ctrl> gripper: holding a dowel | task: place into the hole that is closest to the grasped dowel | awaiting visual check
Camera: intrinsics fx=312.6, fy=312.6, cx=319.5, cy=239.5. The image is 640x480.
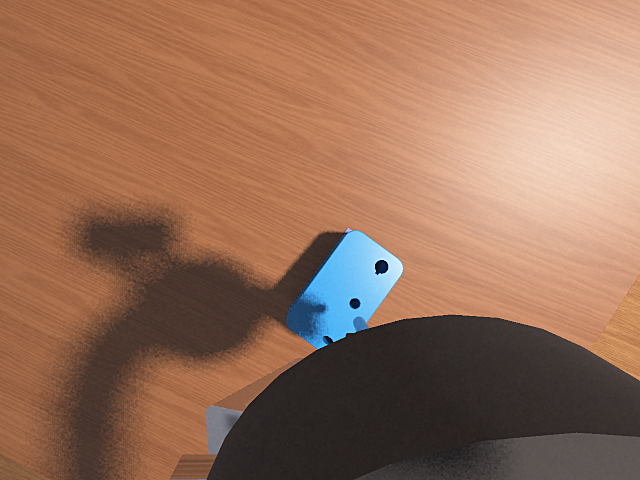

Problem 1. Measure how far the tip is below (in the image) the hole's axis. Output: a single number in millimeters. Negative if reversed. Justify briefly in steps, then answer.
Tip at x=359, y=322, hole at x=354, y=303
Gap along the axis ≈ 33.7 mm
Pushed straight in, it lands at x=352, y=307
Its miss has a component of 4.2 px down in the image
Scale that way ≈ 1.71 px/mm
Offset = 4.2 / 1.71 = 2.5 mm
So: +2.5
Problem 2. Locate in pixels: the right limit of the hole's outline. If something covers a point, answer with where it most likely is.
x=360, y=303
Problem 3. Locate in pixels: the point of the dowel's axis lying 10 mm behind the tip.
x=361, y=327
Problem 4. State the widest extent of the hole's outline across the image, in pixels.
11
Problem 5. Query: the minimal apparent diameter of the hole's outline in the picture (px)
10
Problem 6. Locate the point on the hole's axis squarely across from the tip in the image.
x=362, y=317
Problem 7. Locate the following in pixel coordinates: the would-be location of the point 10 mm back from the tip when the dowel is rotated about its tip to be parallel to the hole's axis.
x=361, y=327
